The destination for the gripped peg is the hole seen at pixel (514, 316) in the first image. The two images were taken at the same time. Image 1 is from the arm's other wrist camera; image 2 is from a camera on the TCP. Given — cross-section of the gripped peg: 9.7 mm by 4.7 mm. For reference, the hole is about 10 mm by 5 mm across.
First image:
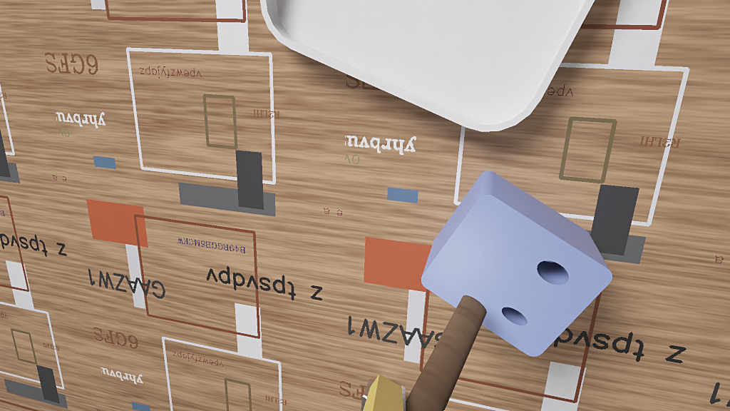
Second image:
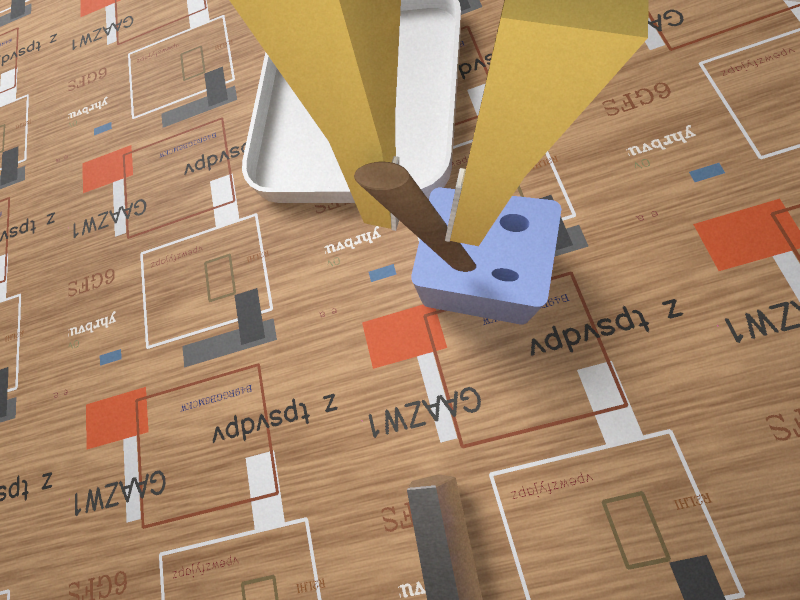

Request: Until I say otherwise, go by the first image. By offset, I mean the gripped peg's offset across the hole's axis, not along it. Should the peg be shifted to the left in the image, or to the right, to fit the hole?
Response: It should be shifted to the right.

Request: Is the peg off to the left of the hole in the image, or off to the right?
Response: It's off to the left.

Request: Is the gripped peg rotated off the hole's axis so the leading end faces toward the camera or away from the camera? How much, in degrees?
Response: 4° toward

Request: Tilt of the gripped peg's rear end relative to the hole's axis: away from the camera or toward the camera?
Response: away

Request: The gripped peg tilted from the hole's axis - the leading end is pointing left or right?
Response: right

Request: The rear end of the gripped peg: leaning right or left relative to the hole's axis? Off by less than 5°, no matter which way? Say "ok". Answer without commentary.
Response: left

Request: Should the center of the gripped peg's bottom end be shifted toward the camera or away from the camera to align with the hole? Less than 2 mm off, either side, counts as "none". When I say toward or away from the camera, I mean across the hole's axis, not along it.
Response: away
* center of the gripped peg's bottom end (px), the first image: [474, 304]
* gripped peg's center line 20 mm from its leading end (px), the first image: [457, 338]
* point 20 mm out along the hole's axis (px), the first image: [517, 349]
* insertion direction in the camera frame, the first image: [0.26, -0.29, 0.92]
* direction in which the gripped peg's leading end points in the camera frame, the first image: [0.46, -0.35, 0.82]
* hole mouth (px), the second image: [505, 274]
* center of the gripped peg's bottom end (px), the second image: [463, 265]
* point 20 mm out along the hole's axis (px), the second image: [512, 255]
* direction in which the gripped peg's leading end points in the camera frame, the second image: [0.34, 0.09, 0.94]
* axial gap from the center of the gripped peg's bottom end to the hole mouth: 7.0 mm
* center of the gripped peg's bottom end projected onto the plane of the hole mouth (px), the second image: [463, 271]
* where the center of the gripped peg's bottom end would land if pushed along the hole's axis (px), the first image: [475, 294]

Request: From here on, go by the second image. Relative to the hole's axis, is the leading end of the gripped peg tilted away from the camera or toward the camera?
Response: away

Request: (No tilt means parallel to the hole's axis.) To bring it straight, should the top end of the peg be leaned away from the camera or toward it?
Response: Lean it 10 degrees away from the camera.

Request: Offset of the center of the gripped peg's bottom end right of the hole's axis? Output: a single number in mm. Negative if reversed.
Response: -15.4

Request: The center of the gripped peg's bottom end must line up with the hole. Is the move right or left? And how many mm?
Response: 15.4 mm right

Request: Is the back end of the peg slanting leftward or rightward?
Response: It slants leftward.

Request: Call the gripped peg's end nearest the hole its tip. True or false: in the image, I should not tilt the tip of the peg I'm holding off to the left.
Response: False
